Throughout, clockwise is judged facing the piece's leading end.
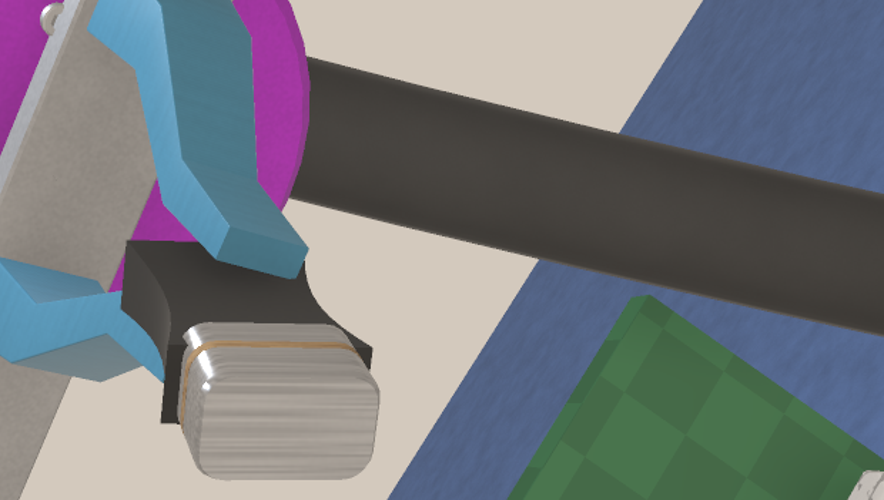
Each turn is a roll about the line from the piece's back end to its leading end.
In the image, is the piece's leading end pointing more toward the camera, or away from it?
Toward
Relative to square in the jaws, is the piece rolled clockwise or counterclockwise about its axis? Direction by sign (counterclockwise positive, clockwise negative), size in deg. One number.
18
